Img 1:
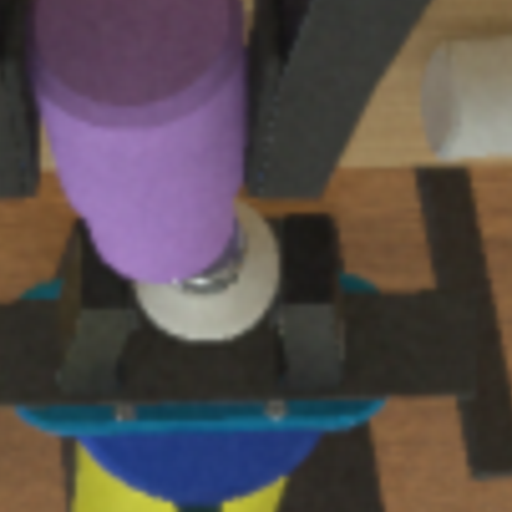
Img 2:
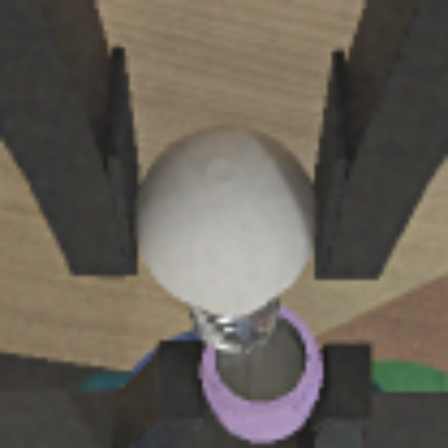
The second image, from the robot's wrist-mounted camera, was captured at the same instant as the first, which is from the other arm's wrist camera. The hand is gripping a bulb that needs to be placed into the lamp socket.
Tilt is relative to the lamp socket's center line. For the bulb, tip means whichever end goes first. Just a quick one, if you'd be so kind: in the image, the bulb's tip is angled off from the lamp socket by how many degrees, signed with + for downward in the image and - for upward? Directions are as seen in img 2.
+14°
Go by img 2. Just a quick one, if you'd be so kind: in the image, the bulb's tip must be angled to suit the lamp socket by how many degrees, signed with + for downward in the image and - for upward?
-14°
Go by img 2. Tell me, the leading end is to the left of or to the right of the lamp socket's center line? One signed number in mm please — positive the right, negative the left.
-3.3
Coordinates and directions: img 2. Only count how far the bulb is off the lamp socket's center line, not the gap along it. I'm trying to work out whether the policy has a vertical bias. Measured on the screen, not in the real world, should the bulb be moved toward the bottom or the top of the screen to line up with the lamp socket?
Bottom
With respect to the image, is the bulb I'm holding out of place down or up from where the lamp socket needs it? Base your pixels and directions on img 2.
up
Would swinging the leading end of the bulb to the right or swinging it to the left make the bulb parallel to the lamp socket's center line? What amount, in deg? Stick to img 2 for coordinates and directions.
left, 1 degree
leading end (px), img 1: (196, 235)
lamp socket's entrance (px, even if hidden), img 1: (161, 215)
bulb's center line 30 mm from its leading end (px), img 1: (206, 272)
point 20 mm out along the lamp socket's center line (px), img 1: (172, 283)
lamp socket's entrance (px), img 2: (260, 356)
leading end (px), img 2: (235, 313)
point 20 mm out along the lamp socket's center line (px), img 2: (259, 333)
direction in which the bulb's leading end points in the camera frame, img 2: [0.06, 0.31, 0.95]
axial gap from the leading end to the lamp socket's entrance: 14.0 mm
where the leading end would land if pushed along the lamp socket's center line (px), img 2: (238, 331)
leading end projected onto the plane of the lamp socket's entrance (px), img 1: (191, 183)
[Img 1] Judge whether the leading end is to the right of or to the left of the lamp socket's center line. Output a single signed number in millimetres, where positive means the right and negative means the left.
3.7
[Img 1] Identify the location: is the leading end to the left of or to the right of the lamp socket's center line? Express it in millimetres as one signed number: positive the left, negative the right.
-3.7
